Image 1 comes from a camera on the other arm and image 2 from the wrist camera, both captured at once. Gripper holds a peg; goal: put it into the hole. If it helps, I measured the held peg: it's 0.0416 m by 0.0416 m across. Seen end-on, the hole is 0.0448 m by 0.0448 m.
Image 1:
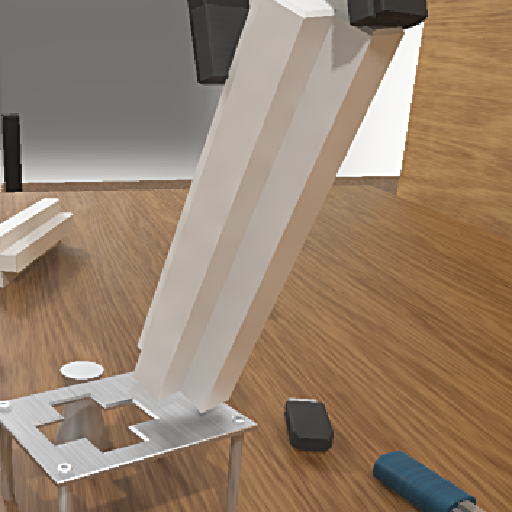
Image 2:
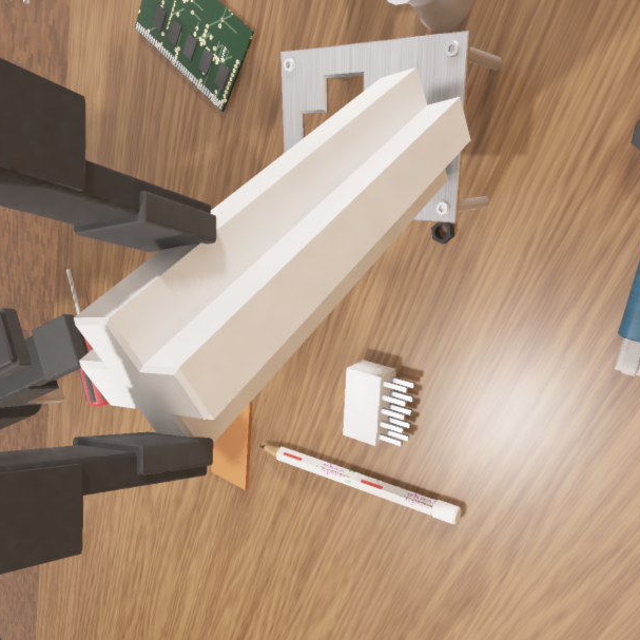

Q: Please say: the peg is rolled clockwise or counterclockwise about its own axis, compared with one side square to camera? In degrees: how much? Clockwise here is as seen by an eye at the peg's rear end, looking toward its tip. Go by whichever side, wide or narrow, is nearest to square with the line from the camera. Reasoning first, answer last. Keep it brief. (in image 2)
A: Across its tip, its midline runs from (400, 75) to (431, 178)
Square to the camera, that would run from (383, 86) to (449, 170)
So it's rolled about 25° clockwise
Answer: Clockwise, 25°
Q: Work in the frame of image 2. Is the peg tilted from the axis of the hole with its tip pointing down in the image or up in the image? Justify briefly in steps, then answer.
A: Tip at (416, 129)
50 mm back along its center line: (351, 191)
If it were straight, that would be at (343, 123)
The difference has a component of 67.3 px down in the image
At about 3.32 px/mm, that's 67.3 / 3.32 = 20.3 mm
Its rear end leans asin(20.3 / 50) = 24° that way, so its tip points up in the image
Answer: Up
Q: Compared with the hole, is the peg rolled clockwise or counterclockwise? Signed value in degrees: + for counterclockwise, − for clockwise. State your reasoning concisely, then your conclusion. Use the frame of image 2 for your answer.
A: Across its tip, its midline runs from (400, 75) to (431, 178)
Matched to the hole, that would run from (409, 73) to (423, 179)
So it's rolled about 10° counterclockwise
Answer: 10
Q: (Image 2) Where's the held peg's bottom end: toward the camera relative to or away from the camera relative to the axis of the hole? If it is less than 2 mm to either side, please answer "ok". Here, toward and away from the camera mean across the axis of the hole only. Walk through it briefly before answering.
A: Image 2: tip at (416, 129), hole at (343, 135)
Image 1: tip at (181, 374), hole at (96, 420)
Let g be the gap along the axis, d the offset away from image 2's camera, and s the offset downward in image 2
s ≈ -3.9 mm
In image 2 it looks -27.9 mm out along the axis: 0.56 g + 0.83 d + 0.01 s = -27.9
In image 1 it looks 19.1 mm out along the axis: 0.88 g - 0.2 d - 0.42 s = 19.1
Solving: g = 10.6 mm, d = -40.7 mm
Answer: Toward
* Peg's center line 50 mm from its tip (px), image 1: (218, 281)
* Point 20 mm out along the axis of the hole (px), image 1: (96, 374)
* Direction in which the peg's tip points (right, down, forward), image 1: [-0.21, 0.71, 0.68]
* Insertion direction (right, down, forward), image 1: [0.00, 0.92, 0.38]
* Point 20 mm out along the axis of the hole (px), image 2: (315, 133)
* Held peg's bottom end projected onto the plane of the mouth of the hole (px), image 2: (429, 130)
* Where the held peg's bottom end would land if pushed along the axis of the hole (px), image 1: (179, 397)
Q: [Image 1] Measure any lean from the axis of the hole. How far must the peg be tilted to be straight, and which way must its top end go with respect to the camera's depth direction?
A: 20 degrees, top end away from the camera
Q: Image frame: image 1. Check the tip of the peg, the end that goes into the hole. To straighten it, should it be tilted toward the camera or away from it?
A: Toward the camera
